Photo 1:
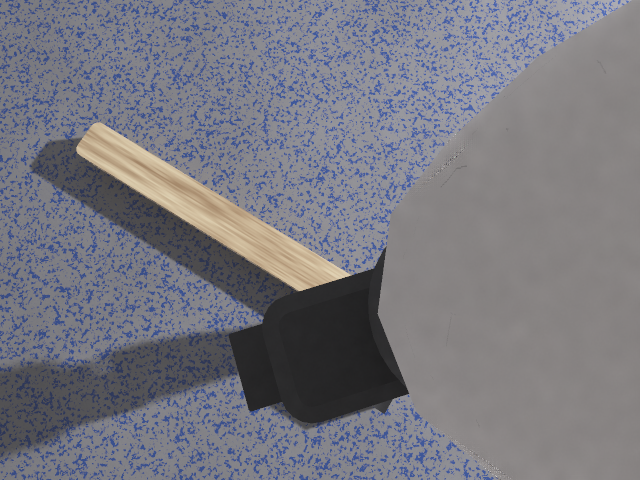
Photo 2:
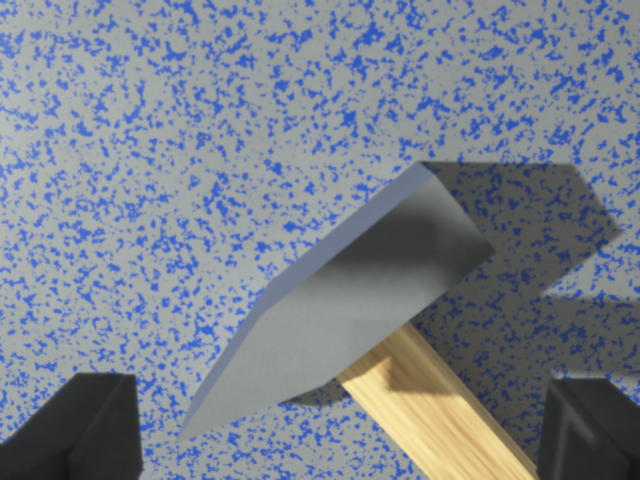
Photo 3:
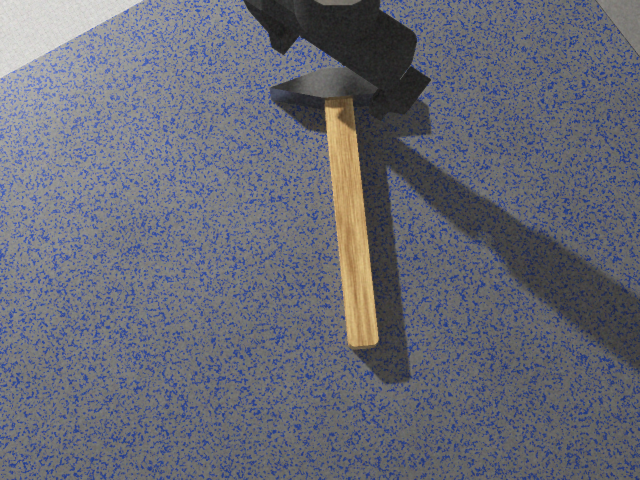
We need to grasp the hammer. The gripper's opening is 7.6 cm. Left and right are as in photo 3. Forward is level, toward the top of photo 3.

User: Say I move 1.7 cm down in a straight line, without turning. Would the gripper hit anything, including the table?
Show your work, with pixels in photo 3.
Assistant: Path of the gripper's tip: (333, 73) to (333, 83)
Height above the table: 5.4 cm to 3.8 cm
Nothing is in the way.
Answer: No
